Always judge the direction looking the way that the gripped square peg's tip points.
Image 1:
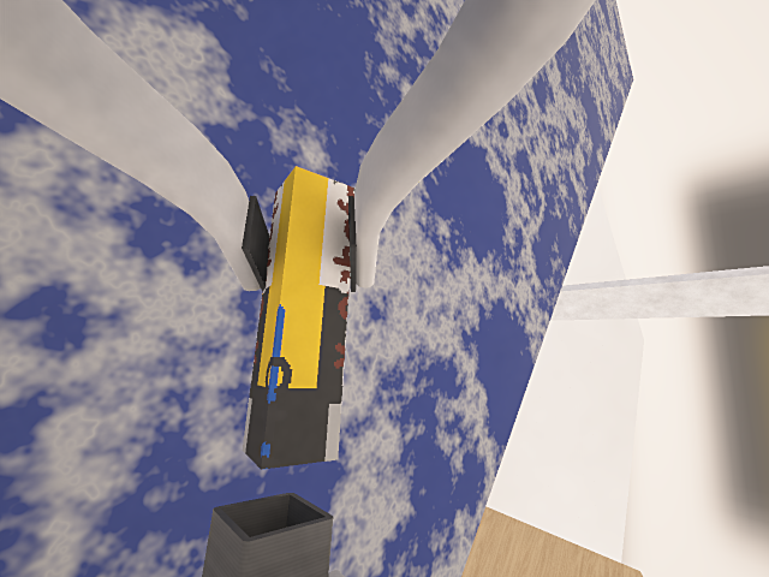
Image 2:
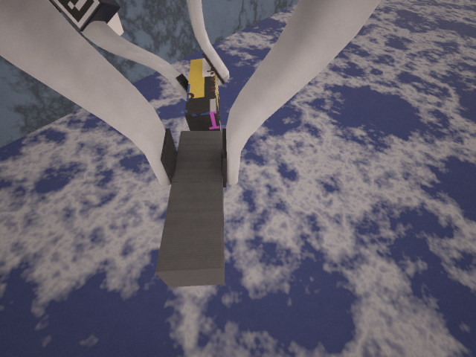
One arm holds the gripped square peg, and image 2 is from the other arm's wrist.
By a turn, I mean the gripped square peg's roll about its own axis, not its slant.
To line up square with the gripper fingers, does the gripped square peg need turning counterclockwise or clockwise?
clockwise
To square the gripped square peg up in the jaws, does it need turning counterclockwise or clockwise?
clockwise
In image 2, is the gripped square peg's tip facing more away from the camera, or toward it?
toward
